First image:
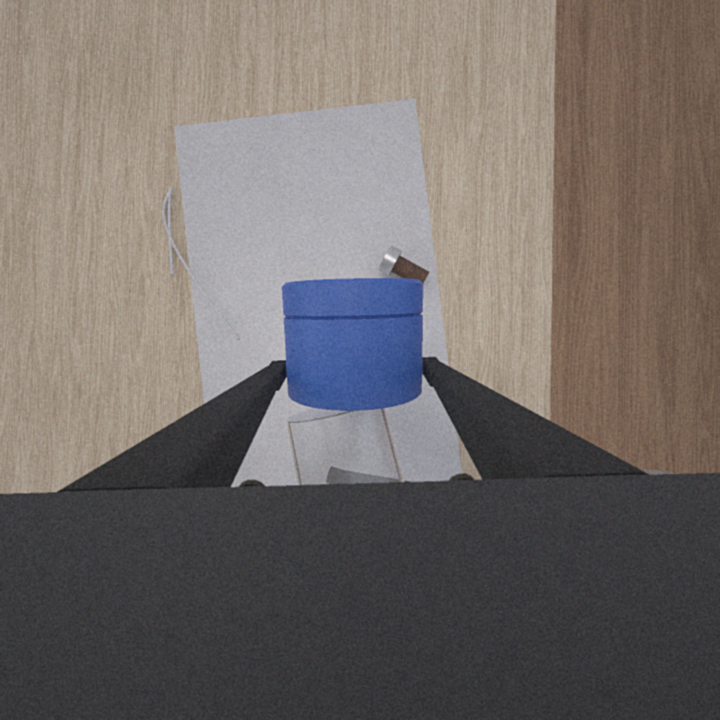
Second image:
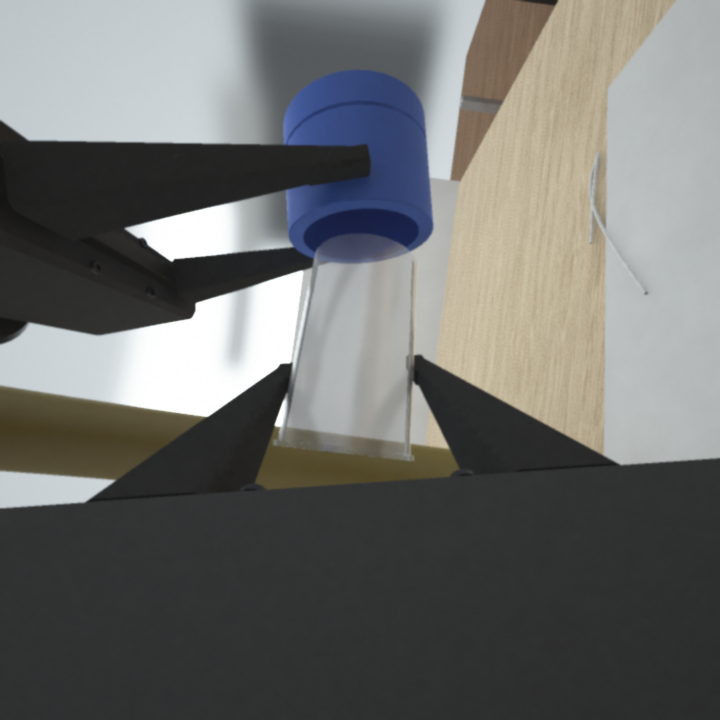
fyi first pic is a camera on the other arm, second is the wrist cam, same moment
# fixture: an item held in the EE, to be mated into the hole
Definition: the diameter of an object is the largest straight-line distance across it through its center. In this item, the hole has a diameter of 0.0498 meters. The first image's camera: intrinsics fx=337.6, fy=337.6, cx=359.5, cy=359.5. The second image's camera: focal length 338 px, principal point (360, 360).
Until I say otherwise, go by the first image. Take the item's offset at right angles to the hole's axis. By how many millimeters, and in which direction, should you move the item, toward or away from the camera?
2.2 mm toward the camera

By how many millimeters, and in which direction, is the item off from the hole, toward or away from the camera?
2.2 mm away from the camera

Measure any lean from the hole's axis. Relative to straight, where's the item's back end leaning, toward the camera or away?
It's leaning toward the camera.

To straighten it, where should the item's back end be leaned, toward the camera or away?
It should be leaned away from the camera.

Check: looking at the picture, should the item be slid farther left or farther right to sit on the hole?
Farther right

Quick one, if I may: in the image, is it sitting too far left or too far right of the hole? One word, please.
left

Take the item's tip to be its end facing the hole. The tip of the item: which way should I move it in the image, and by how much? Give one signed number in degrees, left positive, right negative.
-11°

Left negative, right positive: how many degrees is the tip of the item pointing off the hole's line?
-11°
